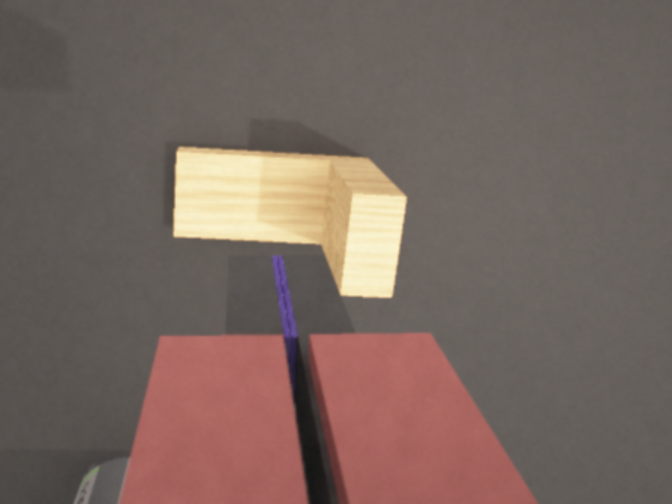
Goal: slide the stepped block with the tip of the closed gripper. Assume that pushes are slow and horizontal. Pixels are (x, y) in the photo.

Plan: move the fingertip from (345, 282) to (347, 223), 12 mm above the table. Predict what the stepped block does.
It slides, and turns counterclockwise by about 20° (seen from above).
